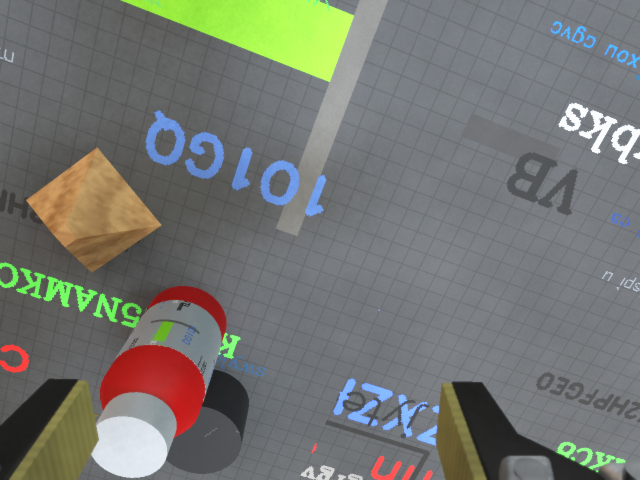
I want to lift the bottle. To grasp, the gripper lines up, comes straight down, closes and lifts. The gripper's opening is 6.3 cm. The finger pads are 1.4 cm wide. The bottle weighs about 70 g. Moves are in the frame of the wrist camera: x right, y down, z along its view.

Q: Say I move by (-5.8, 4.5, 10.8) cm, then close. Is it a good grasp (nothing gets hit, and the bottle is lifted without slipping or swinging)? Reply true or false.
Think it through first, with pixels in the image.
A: Open fingertips: (63, 436) and (225, 437)
Their height above the table: 7.4 cm
Way in: clear.
The fingers overlap it by 1.4 cm from their tips.
Width at the pads: 2.7 cm
Once gripped, the pads press on it about 5° from head-on.
Weight: about 70 g
Center of mass: (165, 366), 0.8 cm horizontally from the middle of where it's gripped
The pads can hold that.
Answer: true
